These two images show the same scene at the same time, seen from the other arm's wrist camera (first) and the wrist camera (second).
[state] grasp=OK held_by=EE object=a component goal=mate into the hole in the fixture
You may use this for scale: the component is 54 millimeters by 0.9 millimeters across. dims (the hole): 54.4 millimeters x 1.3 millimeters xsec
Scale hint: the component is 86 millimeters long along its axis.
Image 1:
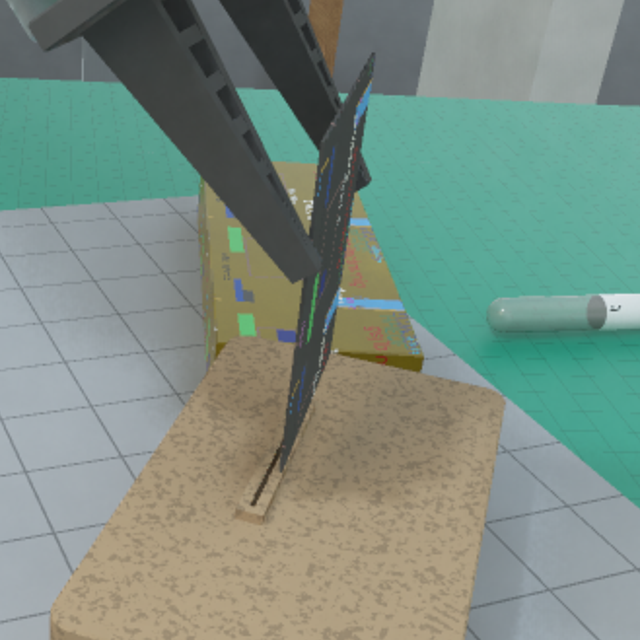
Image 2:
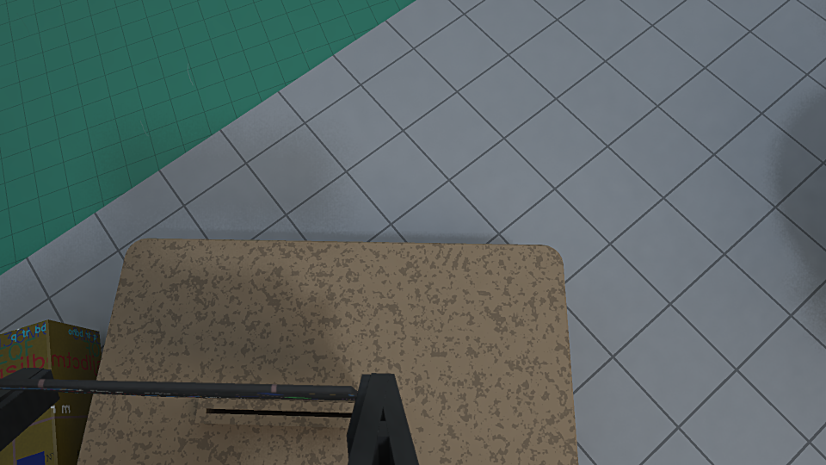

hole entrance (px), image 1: [279, 449]
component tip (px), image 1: [306, 410]
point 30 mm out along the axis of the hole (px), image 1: [294, 349]
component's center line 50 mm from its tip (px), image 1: [329, 241]
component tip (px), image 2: [267, 397]
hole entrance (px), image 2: [297, 413]
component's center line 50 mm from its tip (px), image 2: [211, 392]
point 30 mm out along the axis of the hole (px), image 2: [265, 415]
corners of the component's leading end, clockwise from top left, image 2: [172, 393], [359, 397], [359, 400], [172, 397]
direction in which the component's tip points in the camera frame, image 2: [-0.07, 0.33, 0.94]
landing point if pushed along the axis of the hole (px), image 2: [277, 397]
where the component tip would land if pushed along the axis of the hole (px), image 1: [301, 440]

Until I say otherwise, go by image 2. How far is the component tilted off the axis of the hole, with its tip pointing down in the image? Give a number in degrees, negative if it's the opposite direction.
0

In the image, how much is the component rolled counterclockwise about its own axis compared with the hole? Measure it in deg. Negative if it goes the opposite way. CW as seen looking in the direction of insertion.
1

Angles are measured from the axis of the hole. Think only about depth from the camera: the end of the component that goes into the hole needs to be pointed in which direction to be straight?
Toward the camera

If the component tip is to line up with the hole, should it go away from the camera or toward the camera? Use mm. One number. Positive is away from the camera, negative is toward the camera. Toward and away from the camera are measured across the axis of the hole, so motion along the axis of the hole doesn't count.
-6.3

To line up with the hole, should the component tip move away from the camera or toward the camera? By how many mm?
toward, 6.3 mm

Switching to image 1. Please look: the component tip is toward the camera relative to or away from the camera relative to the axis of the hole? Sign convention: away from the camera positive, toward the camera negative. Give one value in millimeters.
5.7

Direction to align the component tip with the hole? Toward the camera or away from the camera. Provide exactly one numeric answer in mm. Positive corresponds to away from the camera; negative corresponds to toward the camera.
-5.7
